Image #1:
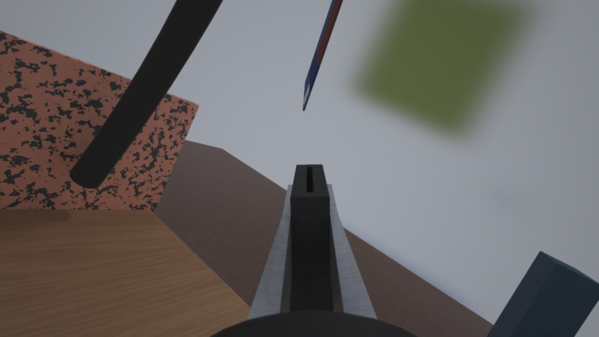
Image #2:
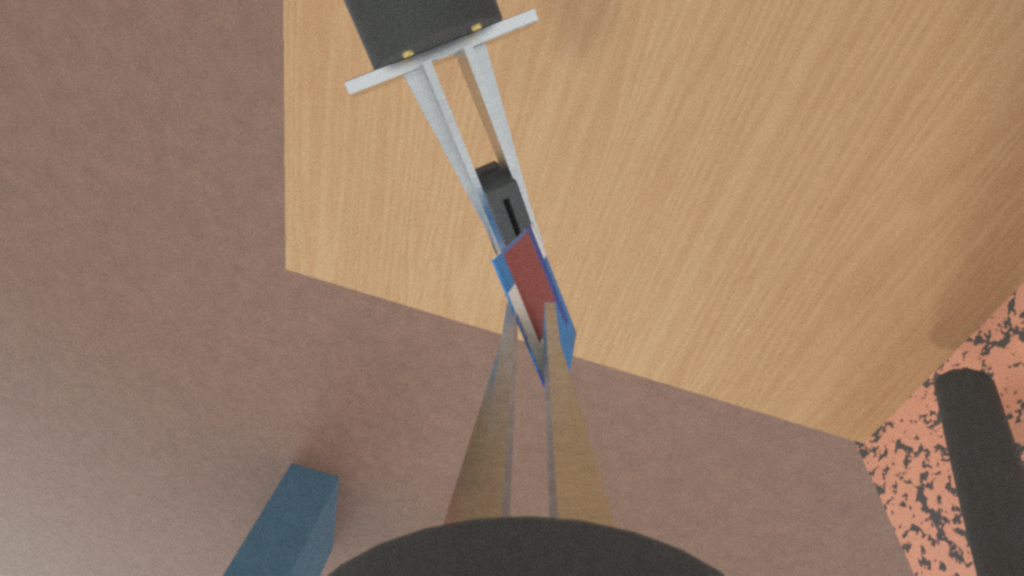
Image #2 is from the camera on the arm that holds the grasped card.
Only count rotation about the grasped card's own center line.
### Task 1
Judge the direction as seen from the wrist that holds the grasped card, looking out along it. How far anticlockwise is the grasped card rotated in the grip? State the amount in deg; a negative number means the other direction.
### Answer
22
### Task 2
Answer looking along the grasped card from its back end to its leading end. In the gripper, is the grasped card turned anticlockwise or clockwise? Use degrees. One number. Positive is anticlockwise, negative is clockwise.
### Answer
22
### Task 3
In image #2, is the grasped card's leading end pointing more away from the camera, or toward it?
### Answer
Away
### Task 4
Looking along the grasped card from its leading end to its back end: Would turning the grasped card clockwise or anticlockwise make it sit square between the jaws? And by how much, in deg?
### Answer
Anticlockwise, 22 degrees
